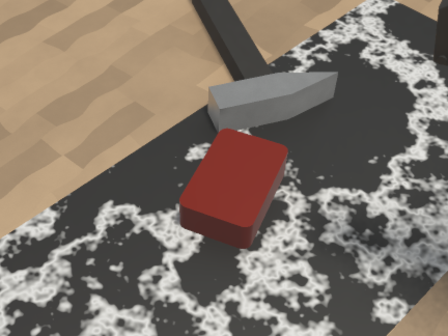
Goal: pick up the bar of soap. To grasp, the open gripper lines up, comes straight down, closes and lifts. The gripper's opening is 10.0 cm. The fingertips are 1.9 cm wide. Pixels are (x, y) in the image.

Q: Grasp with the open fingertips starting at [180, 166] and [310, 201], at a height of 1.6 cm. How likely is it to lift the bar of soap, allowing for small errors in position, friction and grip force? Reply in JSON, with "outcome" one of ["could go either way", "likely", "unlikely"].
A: {"outcome": "likely"}
